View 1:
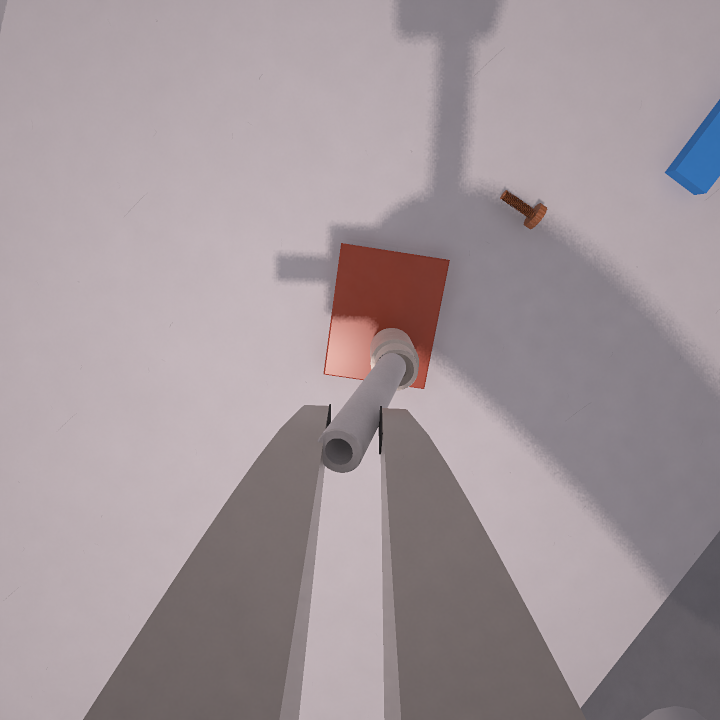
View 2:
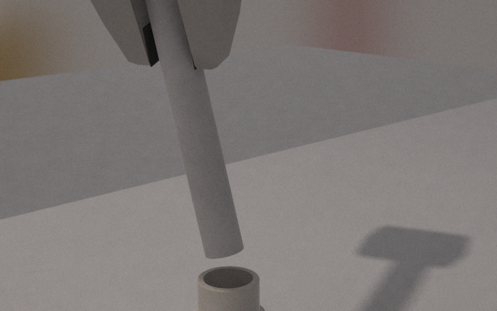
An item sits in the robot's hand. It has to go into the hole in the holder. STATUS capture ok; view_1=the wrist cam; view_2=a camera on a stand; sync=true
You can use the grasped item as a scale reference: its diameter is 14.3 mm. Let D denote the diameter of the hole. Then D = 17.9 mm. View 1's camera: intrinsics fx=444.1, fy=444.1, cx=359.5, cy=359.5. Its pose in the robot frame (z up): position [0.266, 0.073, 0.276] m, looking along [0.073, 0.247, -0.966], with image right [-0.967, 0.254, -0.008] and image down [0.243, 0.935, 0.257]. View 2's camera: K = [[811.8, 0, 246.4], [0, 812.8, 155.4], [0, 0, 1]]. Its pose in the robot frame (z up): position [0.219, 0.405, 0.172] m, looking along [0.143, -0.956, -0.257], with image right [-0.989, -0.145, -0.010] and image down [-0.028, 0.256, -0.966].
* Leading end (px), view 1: (391, 366)
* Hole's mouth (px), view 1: (396, 370)
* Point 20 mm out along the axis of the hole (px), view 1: (399, 382)
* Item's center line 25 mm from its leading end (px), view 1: (382, 381)
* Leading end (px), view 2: (224, 251)
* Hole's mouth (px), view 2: (228, 278)
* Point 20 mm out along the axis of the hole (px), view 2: (227, 225)
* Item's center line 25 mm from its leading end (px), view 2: (209, 185)
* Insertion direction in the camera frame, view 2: [0.01, 0.97, 0.26]
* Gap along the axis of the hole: 8.1 mm
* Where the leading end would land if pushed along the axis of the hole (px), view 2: (225, 272)
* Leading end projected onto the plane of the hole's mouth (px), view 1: (390, 362)
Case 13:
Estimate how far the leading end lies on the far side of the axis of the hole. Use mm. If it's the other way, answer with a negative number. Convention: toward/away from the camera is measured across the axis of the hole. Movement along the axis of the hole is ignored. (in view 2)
5.0
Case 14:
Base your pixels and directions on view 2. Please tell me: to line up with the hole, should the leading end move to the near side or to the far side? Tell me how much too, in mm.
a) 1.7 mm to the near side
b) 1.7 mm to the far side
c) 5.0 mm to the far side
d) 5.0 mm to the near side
d
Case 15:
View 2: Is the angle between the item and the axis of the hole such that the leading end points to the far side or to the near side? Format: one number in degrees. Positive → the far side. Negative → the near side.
-6
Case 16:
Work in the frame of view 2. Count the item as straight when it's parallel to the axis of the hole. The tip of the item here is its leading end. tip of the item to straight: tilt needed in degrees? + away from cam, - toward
+6°
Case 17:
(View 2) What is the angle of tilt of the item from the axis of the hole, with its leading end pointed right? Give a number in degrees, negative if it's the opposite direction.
12
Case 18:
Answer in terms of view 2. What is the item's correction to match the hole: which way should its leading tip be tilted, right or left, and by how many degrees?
Left, 12 degrees
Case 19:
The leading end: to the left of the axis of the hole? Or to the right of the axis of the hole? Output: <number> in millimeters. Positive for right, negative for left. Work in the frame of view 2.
-1.1
